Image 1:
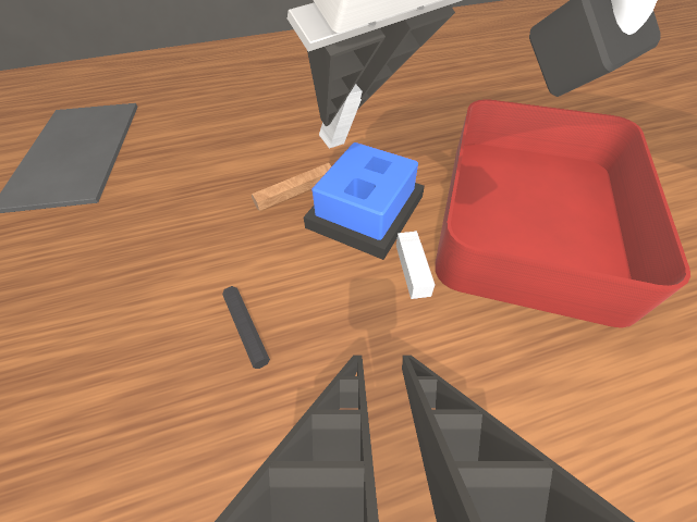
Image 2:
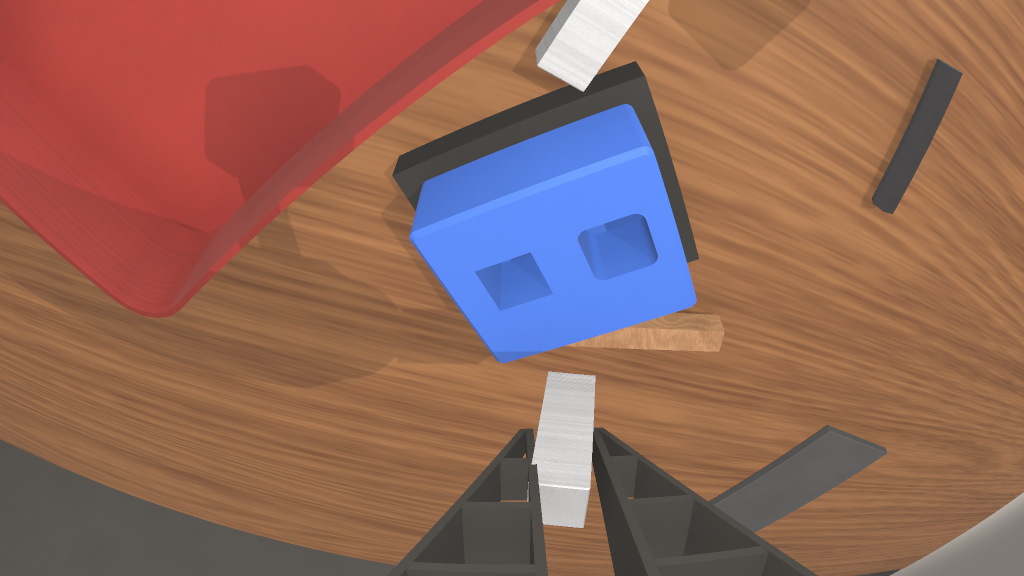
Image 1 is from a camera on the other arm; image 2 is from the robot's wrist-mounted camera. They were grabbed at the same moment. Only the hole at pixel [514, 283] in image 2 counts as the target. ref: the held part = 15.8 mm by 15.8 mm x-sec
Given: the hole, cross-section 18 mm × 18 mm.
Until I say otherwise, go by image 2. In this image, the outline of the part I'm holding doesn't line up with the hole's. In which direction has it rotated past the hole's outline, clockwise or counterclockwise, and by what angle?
Clockwise, 24.1°.
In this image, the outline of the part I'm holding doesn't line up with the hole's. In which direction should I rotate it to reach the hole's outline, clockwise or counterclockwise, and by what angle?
Counterclockwise, 24.1°.
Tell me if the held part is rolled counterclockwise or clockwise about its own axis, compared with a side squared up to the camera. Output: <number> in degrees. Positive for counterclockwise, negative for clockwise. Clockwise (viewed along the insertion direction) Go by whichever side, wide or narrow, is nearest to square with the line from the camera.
0.4
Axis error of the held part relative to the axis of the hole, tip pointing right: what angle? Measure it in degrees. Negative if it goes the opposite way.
7.3
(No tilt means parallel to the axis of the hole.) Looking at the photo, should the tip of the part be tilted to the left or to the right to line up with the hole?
To the left.
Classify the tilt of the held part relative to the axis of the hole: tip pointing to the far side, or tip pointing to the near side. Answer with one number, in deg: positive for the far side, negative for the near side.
19.2
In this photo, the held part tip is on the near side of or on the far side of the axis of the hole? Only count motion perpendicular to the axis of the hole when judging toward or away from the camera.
far side
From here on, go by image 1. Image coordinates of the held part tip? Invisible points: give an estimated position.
(331, 139)
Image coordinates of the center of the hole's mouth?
(378, 165)
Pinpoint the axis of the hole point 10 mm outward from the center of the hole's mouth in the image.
(378, 155)
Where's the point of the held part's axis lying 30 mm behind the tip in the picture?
(341, 111)
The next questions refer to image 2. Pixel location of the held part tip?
(570, 392)
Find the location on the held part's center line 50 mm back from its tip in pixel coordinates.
(557, 497)
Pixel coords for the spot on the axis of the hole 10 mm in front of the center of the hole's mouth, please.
(514, 306)
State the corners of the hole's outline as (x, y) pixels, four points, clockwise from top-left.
(474, 271), (530, 252), (553, 294), (500, 310)
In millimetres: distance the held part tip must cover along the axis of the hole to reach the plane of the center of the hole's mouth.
12 mm
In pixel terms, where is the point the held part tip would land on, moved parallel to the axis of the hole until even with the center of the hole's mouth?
(567, 366)
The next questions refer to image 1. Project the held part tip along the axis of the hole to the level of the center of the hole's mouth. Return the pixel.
(332, 151)
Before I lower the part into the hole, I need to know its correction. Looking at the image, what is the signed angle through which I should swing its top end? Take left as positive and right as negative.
18.2°
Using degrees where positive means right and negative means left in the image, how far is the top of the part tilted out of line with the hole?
18.2°
